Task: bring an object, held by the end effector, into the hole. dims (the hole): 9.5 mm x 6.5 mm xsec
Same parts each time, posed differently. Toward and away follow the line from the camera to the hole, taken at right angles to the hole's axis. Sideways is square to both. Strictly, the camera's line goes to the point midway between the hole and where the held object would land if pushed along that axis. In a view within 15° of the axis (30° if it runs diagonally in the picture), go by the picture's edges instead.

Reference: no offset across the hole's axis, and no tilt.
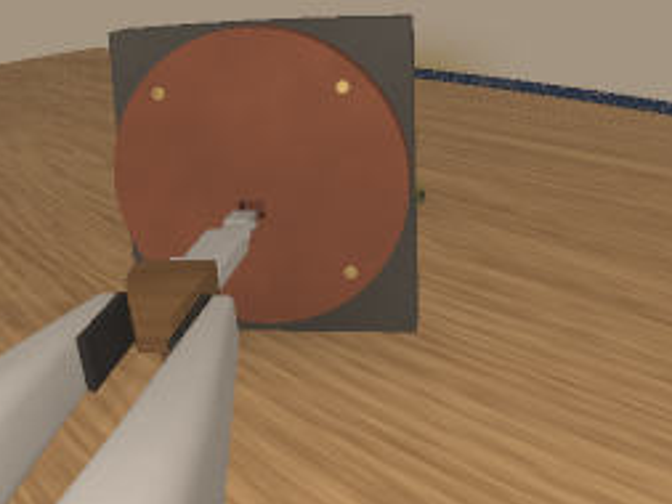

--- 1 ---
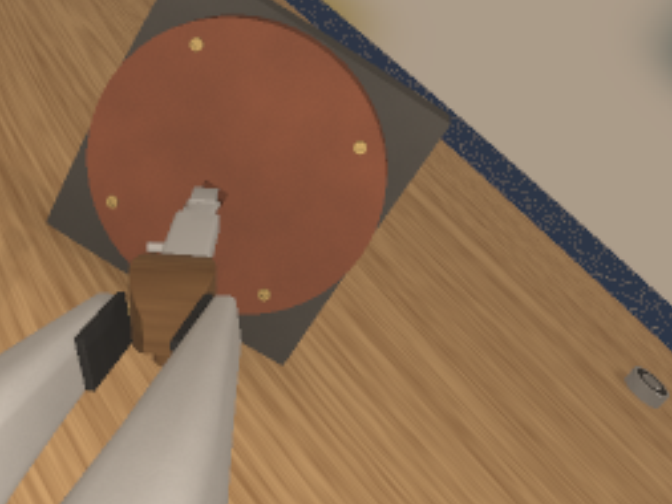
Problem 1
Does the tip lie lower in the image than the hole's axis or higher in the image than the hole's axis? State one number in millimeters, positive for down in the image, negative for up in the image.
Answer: -2.4
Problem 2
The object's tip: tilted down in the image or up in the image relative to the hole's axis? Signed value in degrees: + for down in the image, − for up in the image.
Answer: -5
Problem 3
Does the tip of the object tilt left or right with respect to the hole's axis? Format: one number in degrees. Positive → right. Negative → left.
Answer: -7
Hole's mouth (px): x=212, y=194
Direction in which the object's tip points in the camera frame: [-0.17, -0.45, 0.88]

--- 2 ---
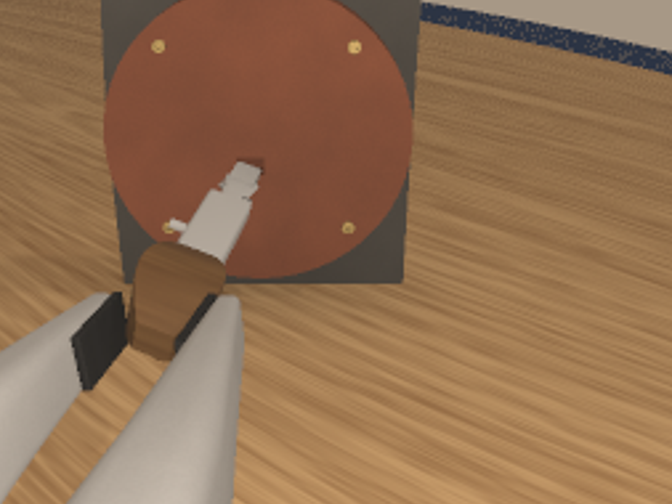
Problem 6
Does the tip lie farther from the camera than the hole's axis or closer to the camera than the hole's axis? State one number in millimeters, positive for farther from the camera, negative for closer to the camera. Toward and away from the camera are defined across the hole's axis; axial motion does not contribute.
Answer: -2.5
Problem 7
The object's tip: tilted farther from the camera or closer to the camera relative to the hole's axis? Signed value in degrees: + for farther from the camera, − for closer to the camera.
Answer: -10
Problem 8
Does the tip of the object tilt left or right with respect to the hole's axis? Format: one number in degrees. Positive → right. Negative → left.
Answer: 10
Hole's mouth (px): x=251, y=166
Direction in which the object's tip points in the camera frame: [0.05, -0.54, 0.84]

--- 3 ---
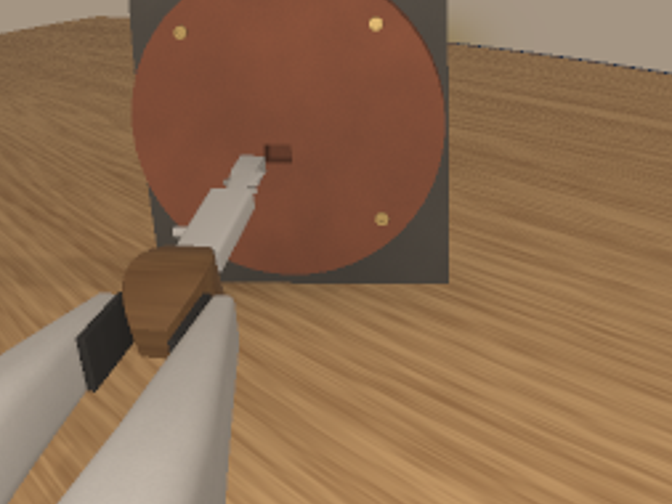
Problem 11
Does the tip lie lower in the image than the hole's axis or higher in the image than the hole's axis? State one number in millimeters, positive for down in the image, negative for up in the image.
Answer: 0.7
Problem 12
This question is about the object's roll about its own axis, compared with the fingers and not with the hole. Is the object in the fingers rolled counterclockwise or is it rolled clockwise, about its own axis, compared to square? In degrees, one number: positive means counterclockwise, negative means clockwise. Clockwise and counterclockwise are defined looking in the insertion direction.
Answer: 1
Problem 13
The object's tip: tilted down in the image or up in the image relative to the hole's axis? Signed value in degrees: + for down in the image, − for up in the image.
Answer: -13
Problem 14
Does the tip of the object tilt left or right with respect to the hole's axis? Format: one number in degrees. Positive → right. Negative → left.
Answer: 4
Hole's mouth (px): x=278, y=154
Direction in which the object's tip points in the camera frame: [0.08, -0.58, 0.81]

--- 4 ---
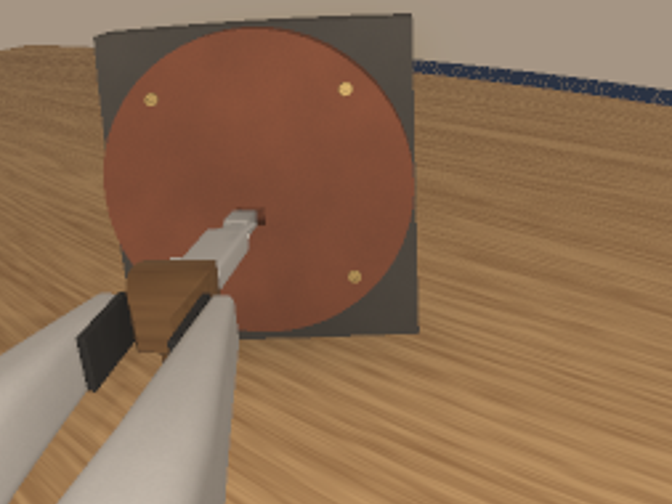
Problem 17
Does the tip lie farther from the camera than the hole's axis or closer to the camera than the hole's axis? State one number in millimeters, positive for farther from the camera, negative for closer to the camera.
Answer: 1.1
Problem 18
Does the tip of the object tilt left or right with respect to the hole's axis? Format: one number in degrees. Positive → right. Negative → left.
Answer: 5
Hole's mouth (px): x=251, y=217
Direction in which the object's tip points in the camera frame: [0.00, -0.35, 0.94]

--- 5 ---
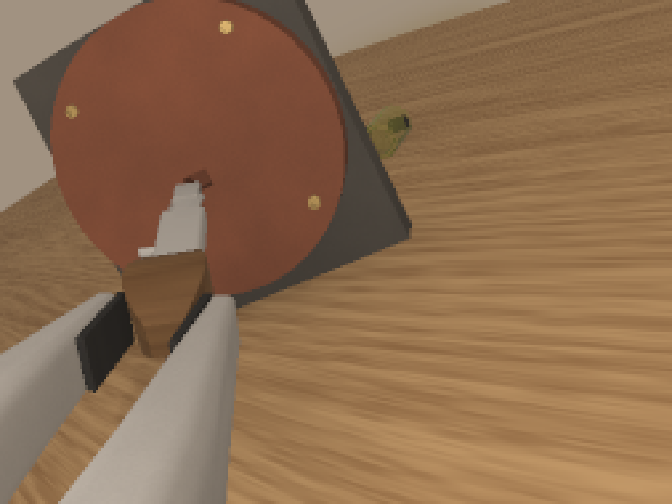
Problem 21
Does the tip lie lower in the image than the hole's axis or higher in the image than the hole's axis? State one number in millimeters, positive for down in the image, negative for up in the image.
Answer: 0.5
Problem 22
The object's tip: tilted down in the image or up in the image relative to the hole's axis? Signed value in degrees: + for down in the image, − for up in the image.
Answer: -6
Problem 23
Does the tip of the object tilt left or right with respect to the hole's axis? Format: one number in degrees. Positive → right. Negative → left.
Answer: -13
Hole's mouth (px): x=198, y=181
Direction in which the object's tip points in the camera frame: [-0.24, -0.47, 0.85]

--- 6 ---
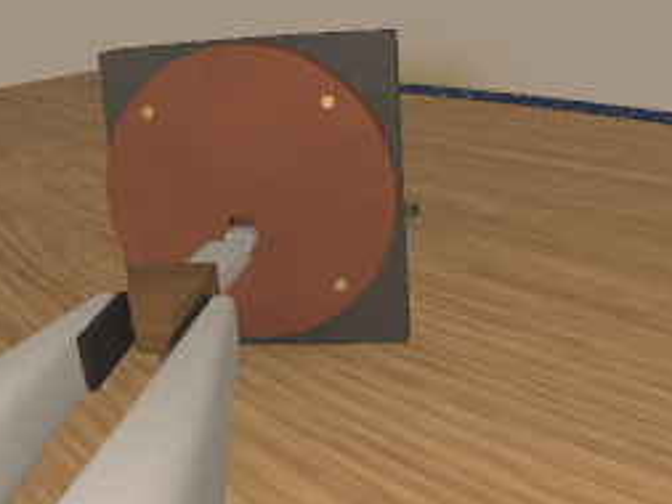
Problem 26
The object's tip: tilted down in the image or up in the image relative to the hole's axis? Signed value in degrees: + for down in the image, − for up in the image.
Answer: 3
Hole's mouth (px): x=241, y=224
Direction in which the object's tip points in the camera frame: [0.00, -0.28, 0.96]

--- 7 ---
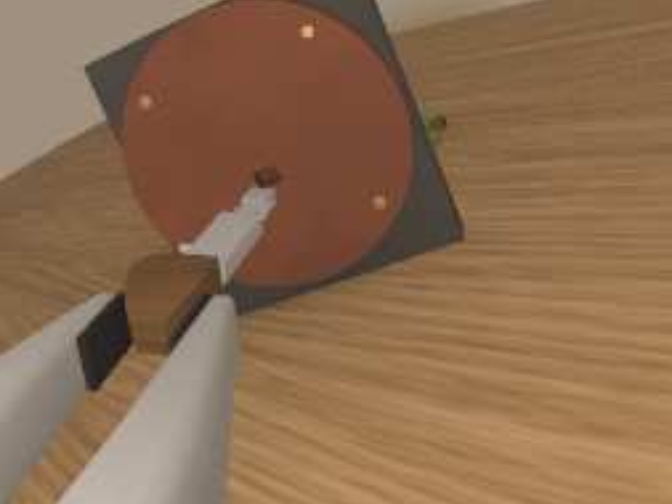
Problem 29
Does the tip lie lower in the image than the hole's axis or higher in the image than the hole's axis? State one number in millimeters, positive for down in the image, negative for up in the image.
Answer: -0.8
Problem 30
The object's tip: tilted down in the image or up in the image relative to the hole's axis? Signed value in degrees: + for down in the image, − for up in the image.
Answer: -3
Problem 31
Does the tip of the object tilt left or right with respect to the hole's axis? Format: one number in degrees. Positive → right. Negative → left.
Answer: 7
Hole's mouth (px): x=267, y=176
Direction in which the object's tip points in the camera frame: [0.11, -0.45, 0.89]
